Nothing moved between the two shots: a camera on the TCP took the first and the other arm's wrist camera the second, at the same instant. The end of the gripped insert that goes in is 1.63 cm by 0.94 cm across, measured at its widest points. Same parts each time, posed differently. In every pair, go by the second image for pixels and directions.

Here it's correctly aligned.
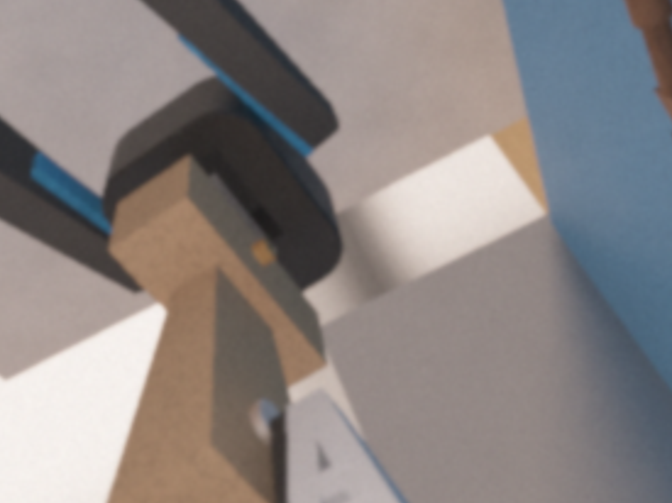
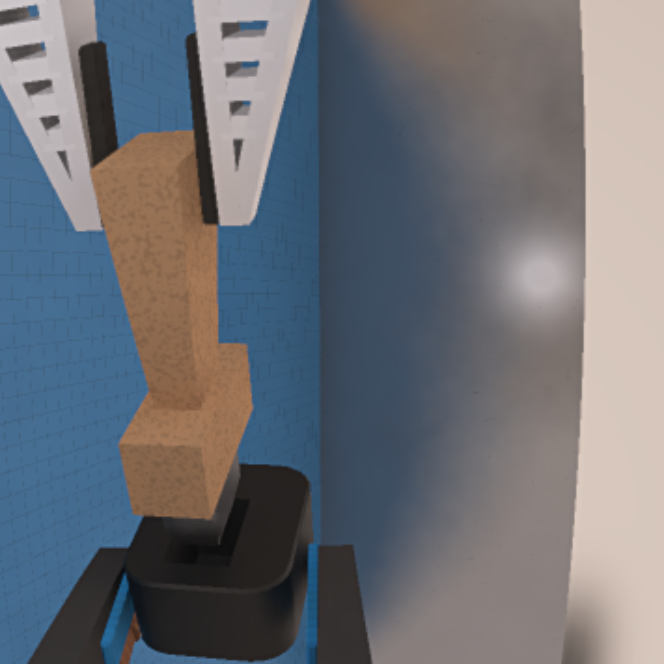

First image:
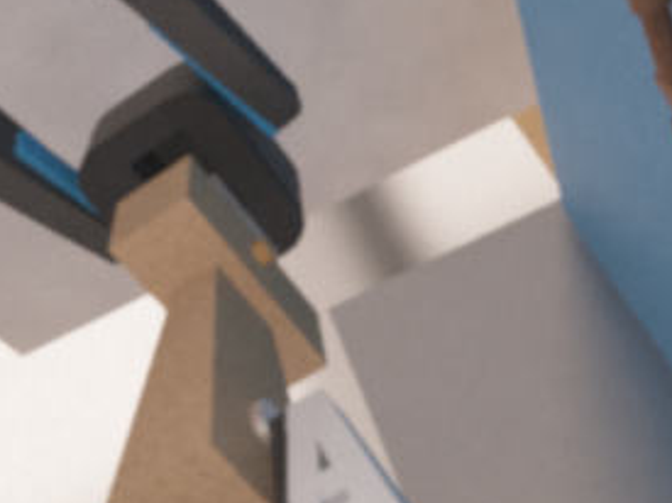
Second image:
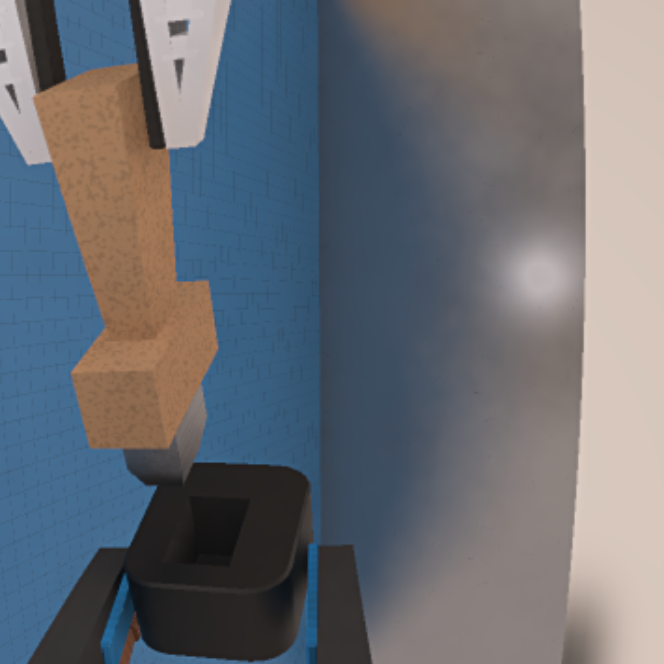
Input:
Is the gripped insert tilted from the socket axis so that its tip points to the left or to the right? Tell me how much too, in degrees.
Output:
Right, 2 degrees
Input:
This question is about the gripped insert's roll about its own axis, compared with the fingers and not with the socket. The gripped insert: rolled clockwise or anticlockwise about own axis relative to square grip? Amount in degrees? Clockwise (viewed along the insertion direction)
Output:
0 degrees
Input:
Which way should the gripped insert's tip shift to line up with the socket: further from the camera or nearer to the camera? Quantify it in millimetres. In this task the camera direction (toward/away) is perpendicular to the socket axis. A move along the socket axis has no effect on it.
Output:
Nearer, 4 mm
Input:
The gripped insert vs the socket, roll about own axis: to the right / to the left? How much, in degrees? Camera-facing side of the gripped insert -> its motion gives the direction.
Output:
0 degrees
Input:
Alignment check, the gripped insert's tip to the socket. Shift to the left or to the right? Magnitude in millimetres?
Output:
Right, 4 mm
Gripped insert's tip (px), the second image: [173, 466]
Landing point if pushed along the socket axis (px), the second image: [182, 519]

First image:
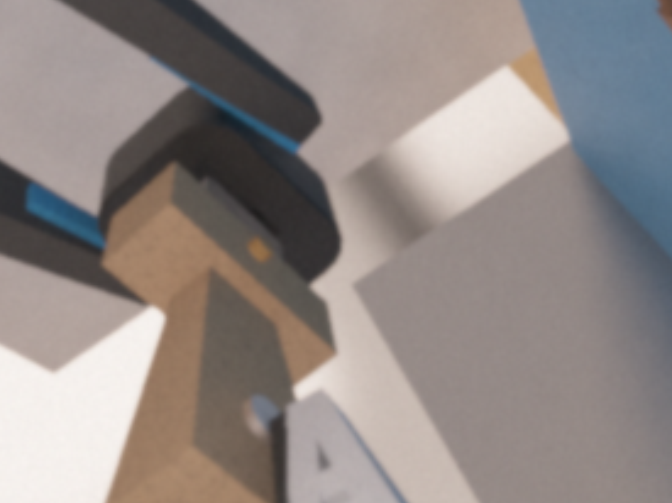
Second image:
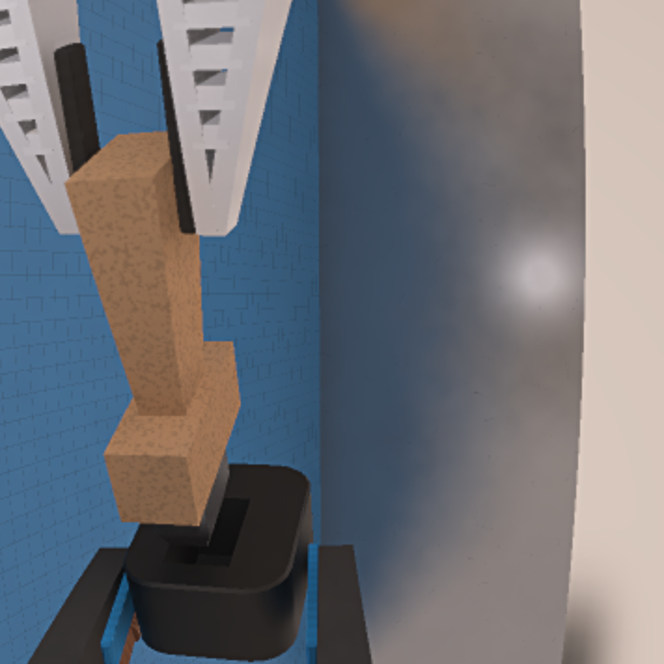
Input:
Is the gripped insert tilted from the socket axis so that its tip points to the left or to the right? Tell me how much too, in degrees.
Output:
Right, 1 degree
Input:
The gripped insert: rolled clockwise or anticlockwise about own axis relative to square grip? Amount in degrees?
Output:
Anticlockwise, 8 degrees
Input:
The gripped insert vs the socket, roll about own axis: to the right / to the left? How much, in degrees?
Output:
0 degrees
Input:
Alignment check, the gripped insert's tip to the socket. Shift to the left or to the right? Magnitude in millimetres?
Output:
Right, 2 mm
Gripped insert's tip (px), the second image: [196, 523]
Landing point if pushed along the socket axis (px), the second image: [198, 530]

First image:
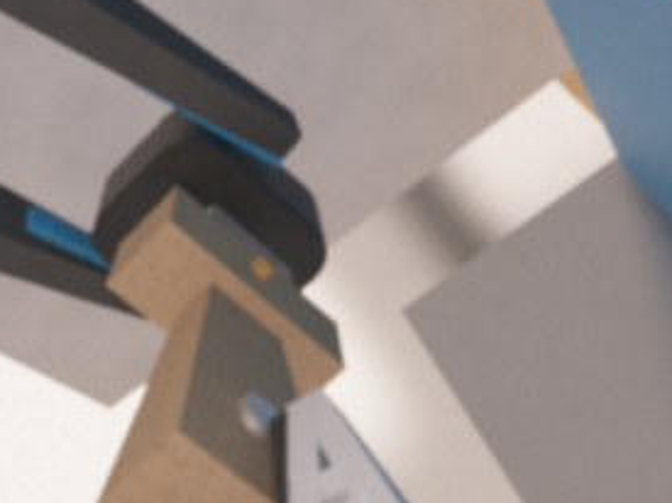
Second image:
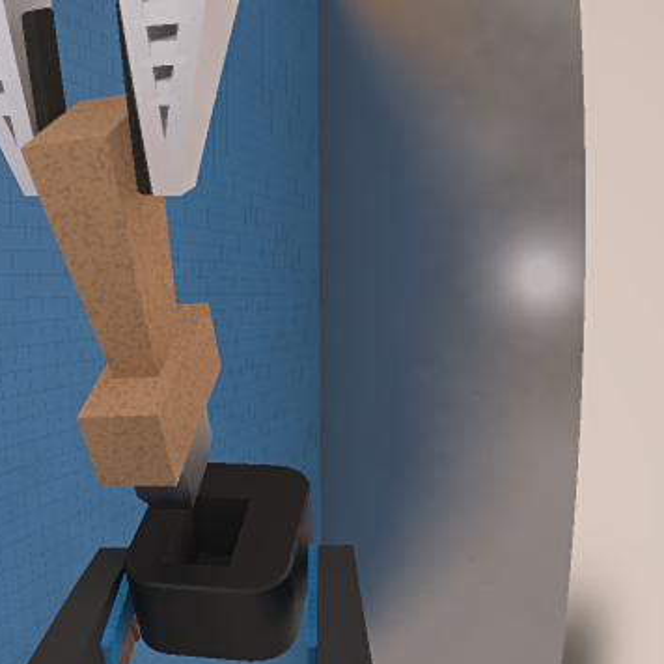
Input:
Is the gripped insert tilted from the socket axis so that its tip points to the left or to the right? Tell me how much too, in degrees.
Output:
Right, 4 degrees
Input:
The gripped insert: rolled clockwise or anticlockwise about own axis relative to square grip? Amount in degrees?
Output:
Anticlockwise, 12 degrees
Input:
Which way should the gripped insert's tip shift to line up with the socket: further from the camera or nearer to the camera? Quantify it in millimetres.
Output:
Nearer, 4 mm
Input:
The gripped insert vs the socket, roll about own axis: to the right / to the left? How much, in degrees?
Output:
0 degrees
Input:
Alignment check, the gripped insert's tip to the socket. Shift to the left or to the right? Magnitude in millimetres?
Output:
Right, 3 mm
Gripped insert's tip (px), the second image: [181, 487]
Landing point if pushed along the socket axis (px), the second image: [187, 519]

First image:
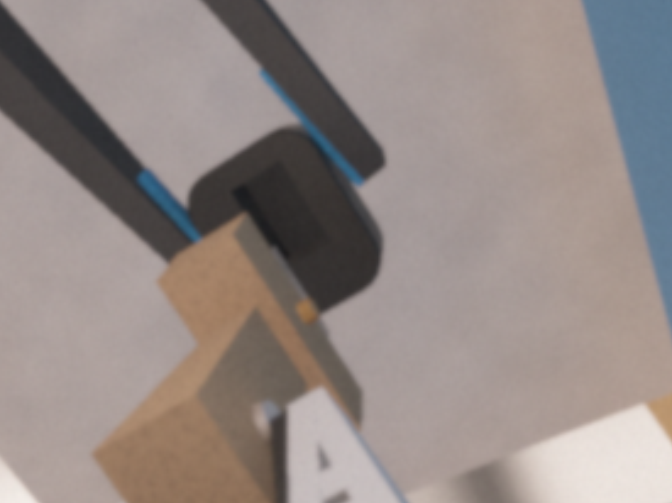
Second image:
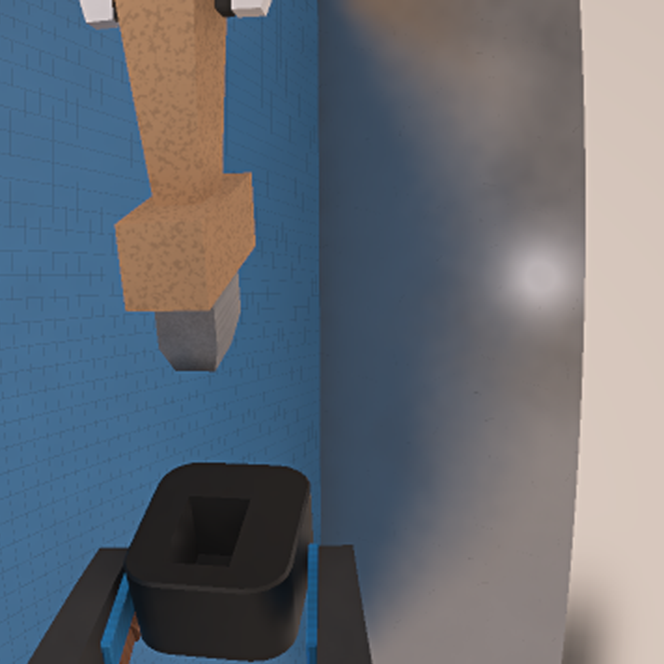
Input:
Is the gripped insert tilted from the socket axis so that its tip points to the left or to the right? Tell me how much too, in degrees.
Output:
Left, 1 degree
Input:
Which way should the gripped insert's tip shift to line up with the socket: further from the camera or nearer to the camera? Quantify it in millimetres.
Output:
Nearer, 8 mm
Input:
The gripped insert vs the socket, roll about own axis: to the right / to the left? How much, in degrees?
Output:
0 degrees
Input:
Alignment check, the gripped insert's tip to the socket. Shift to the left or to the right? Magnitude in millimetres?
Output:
Left, 3 mm
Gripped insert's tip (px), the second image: [204, 356]
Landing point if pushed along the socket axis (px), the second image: [222, 500]
